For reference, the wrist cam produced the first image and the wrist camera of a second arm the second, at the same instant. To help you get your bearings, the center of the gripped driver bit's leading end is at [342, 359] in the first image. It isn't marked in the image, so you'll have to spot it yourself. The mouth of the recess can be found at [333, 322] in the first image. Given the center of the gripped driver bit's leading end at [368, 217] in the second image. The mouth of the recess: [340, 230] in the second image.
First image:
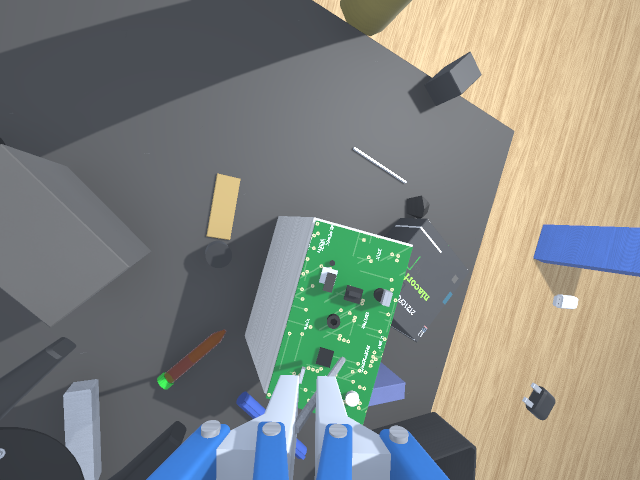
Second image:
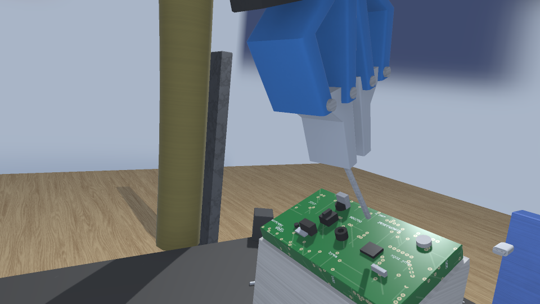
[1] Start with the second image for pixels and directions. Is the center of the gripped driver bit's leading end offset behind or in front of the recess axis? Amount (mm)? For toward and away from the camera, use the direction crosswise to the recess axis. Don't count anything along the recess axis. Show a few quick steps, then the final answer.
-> The second image: leading end at [368, 217], recess at [340, 230]
The first image: leading end at [342, 359], recess at [333, 322]
Let g be the gap along the axis, d the offset away from the second image's camera, and s the offset to the right in the second image
s ≈ 16.2 mm
In the second image it looks 4.1 mm out along the axis: 0.8 g + 0.6 d - 0.03 s = 4.1
In the first image it looks 3.5 mm across the axis (right is positive): 0.87 d + 0.5 s = 3.5
Solving: g = 9.7 mm, d = -5.3 mm
Final answer: In front, 5.3 mm

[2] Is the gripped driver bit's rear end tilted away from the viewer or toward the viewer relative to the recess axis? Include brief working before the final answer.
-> If it were straight, the gripped driver bit would be seen about 54° from end-on
It's seen about 43° from end-on
Its rear end leans 54 - 43 = 11° toward the viewer, so its leading end points away from the viewer
Final answer: Toward

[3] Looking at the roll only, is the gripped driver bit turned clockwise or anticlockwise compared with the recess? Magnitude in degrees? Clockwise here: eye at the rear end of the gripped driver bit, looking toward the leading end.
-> Hard to tell from this view: probably between 1° clockwise and 40° anticlockwise. A closer look or another angle would help.

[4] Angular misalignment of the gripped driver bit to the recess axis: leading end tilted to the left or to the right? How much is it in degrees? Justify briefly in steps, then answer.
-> Leading end at [368, 217]
30 mm back along its center line: [351, 177]
If it were straight, that would be at [360, 168]
The difference has a component of 10.6 px to the left
At about 2.05 px/mm, that's 10.6 / 2.05 = 5.2 mm
Its rear end leans asin(5.2 / 30) = 10° that way, so its leading end points to the right
Final answer: Right, 10°

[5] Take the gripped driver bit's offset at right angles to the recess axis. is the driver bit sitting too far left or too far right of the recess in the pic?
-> too far right

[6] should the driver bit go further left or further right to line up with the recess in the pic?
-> further left
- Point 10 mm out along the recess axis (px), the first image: [333, 327]
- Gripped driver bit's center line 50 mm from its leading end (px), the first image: [311, 404]
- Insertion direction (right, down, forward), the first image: [0.04, 0.02, 1.00]
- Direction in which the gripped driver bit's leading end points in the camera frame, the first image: [0.30, 0.06, 0.95]
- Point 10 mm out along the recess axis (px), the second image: [337, 215]
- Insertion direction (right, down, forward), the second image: [0.24, 0.89, 0.39]
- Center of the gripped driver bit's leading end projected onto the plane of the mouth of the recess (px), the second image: [371, 231]
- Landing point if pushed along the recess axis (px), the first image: [341, 352]
